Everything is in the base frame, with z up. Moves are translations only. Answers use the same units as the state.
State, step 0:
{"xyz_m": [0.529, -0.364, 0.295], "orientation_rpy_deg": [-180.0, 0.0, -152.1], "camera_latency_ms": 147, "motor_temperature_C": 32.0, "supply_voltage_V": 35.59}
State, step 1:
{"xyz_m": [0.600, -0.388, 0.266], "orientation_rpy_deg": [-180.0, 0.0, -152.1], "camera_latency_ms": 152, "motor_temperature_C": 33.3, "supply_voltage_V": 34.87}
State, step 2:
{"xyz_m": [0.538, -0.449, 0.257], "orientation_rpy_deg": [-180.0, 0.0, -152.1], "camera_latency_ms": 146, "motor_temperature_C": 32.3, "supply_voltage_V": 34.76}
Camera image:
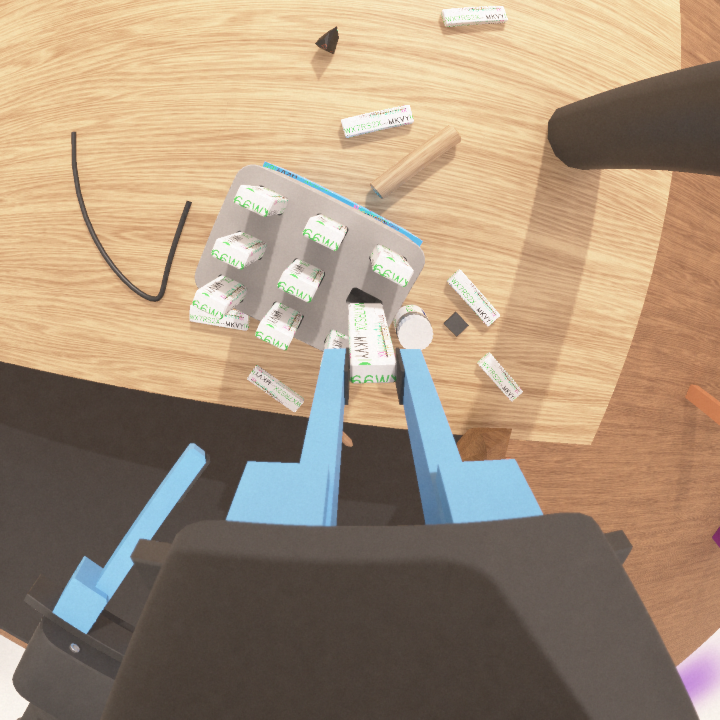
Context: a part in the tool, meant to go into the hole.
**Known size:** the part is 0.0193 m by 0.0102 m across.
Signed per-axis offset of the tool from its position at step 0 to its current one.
[0.009, -0.085, -0.038]
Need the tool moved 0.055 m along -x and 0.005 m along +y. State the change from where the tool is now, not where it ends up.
[-0.055, 0.005, 0.000]
